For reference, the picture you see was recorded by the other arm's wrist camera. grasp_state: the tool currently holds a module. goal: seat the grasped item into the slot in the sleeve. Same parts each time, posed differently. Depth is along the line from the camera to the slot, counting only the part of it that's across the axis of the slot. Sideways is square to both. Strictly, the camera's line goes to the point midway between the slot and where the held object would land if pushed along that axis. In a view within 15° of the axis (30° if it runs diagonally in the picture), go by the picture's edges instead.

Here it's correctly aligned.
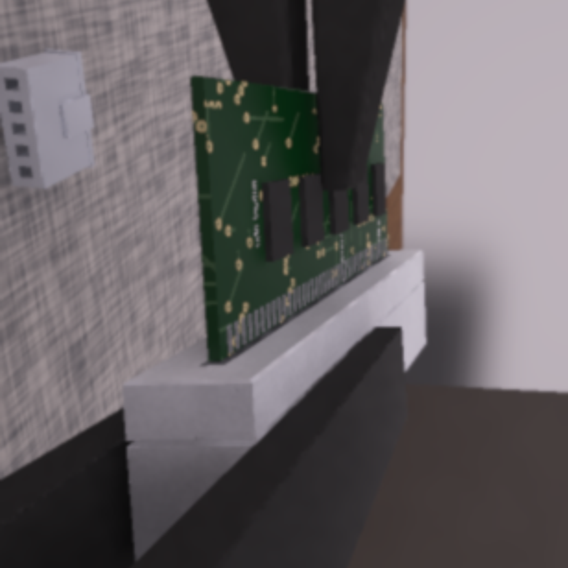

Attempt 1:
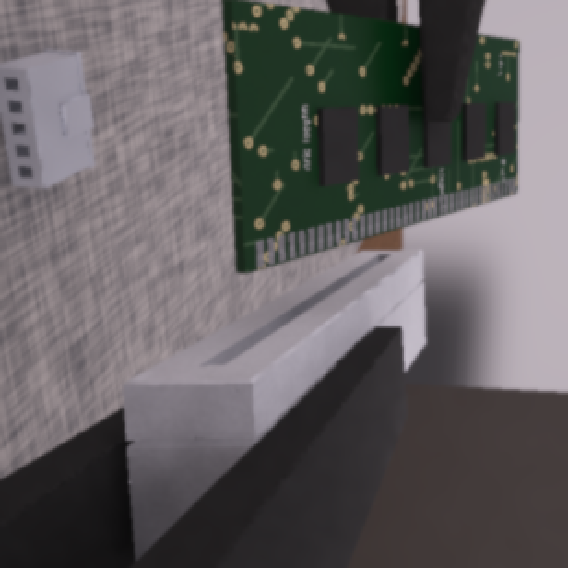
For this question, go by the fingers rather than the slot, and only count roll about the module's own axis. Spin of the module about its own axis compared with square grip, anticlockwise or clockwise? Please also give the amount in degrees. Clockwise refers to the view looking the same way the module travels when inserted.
Clockwise, 21 degrees
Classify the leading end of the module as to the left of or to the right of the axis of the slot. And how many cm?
Right, 1.60 cm
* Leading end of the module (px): (415, 222)
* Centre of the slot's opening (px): (325, 292)
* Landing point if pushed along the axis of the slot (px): (417, 287)

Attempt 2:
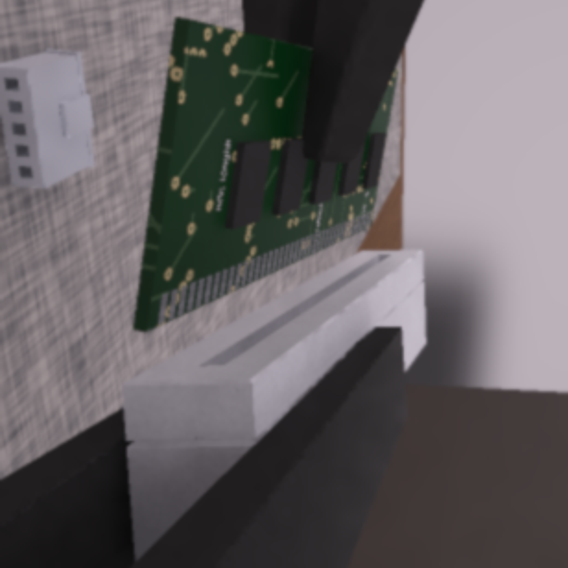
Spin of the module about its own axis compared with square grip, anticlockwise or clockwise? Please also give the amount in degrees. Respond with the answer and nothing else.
Anticlockwise, 26 degrees
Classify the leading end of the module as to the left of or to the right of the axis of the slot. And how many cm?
Left, 0.53 cm
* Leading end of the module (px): (290, 262)
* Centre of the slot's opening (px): (325, 292)
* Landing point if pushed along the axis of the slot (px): (292, 303)

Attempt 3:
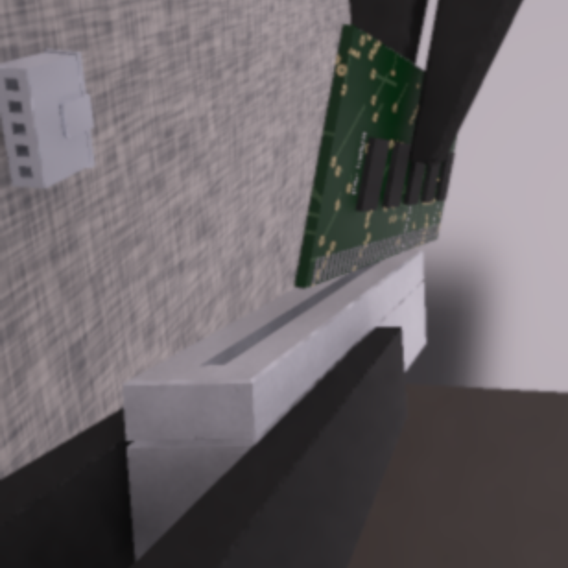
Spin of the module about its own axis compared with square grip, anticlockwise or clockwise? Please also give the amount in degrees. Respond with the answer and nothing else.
0 degrees
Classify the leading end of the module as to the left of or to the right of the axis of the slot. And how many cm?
Right, 1.08 cm
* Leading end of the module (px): (386, 256)
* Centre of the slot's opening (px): (325, 292)
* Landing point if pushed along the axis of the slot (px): (387, 285)

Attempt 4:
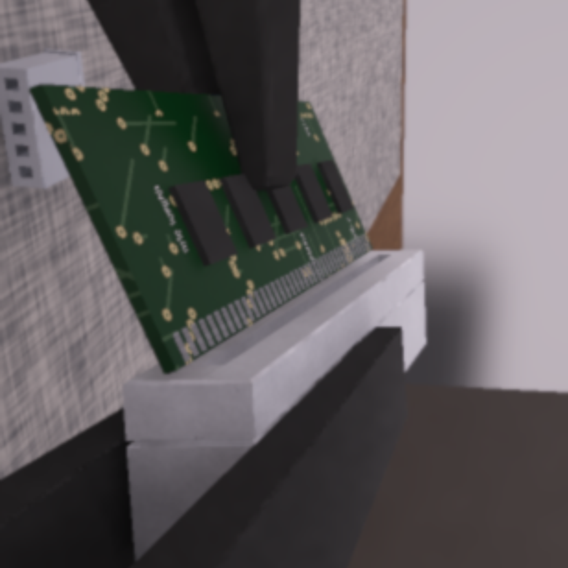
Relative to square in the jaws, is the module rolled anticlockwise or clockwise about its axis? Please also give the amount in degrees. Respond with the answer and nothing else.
Anticlockwise, 9 degrees
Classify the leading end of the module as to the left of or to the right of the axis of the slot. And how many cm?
Left, 0.38 cm
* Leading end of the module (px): (302, 292)
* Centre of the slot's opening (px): (325, 292)
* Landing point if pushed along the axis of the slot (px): (302, 300)

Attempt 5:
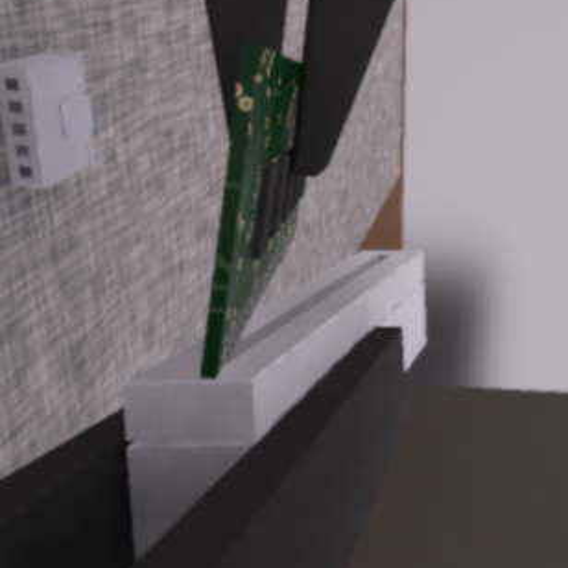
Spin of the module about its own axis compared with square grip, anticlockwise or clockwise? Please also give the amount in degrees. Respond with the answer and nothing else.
Clockwise, 7 degrees
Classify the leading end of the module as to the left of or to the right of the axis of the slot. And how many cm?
Left, 0.96 cm
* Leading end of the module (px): (262, 284)
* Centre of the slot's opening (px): (325, 292)
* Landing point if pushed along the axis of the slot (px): (264, 315)

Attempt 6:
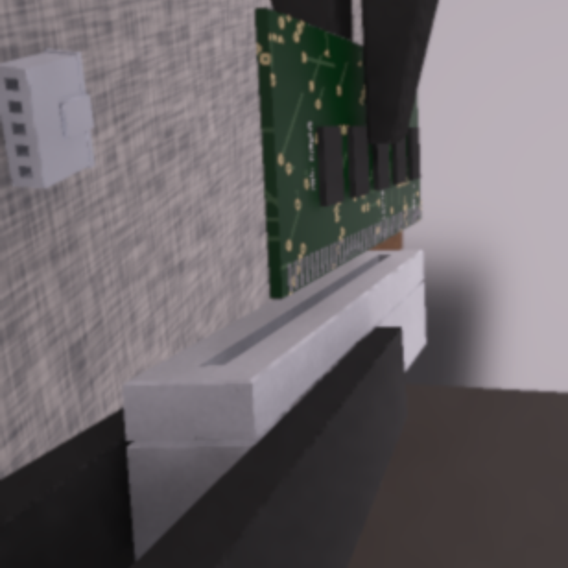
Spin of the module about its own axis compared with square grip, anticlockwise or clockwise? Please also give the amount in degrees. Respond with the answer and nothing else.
0 degrees
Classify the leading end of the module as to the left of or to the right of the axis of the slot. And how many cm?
Right, 0.76 cm
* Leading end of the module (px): (368, 247)
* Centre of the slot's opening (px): (325, 292)
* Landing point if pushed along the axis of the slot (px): (370, 292)

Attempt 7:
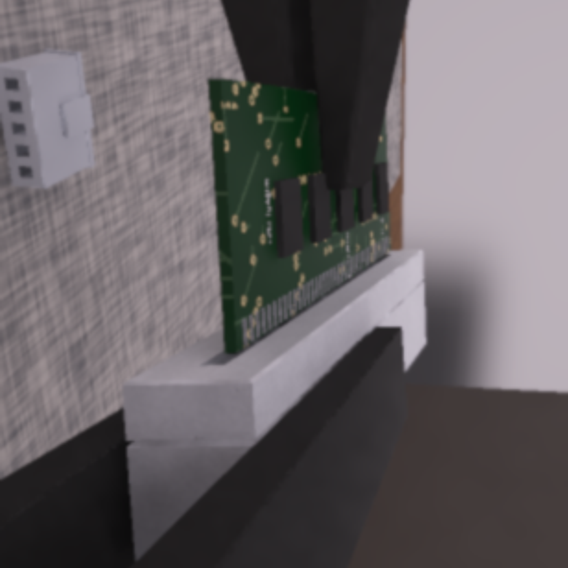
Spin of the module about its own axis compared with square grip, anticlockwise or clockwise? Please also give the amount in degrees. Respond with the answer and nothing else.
Anticlockwise, 17 degrees
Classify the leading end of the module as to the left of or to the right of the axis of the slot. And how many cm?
Right, 0.12 cm
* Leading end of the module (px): (332, 287)
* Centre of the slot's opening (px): (325, 292)
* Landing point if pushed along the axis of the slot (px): (332, 288)
